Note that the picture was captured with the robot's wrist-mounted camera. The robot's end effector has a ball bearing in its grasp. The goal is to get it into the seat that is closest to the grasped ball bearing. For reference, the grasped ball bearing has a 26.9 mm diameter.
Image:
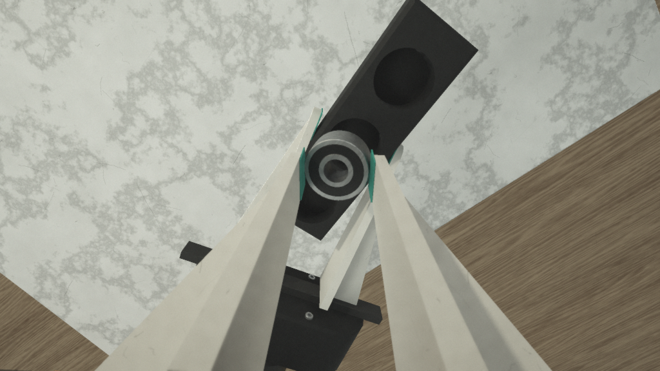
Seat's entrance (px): x=353, y=145
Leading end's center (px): x=340, y=160
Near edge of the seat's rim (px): x=352, y=118
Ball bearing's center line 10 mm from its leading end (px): x=337, y=168
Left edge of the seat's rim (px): x=326, y=147
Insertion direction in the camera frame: [0.03, -0.42, 0.91]
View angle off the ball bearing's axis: 22°
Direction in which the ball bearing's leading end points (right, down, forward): [0.18, -0.41, 0.89]
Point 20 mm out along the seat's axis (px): x=355, y=159
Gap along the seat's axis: 21.4 mm
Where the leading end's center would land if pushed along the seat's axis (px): x=340, y=145
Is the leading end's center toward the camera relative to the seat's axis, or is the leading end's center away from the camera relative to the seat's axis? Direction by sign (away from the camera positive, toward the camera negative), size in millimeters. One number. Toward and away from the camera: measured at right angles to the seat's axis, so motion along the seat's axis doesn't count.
-0.8
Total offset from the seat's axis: 6.5 mm
